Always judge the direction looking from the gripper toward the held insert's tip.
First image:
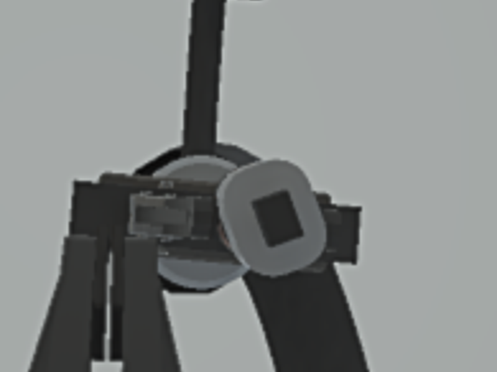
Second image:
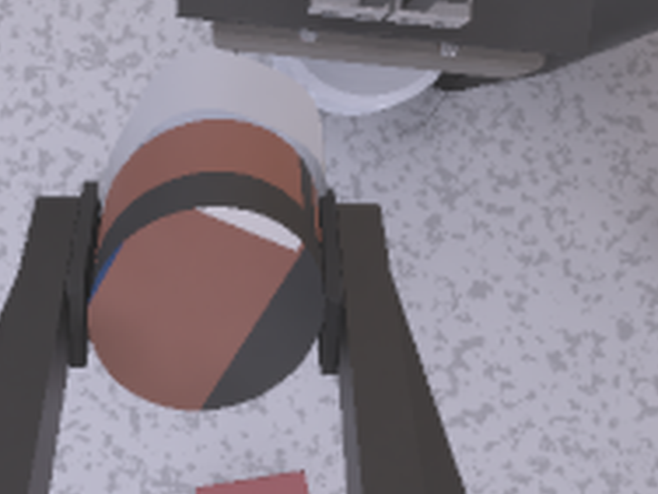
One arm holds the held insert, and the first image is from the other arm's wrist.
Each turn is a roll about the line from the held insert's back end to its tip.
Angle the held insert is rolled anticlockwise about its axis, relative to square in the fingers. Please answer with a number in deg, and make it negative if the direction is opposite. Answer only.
-25
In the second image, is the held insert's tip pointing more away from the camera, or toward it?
away
